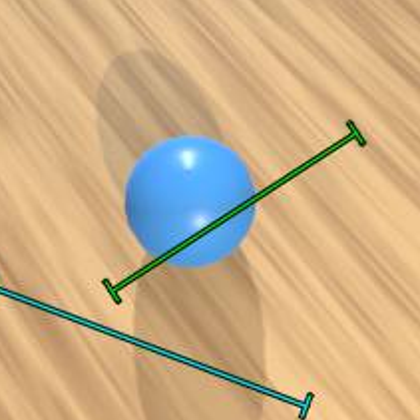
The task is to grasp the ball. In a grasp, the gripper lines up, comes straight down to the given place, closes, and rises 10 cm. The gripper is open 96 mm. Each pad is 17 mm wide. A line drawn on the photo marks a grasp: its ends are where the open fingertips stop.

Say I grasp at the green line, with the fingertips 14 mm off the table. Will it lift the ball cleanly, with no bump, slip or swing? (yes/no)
yes
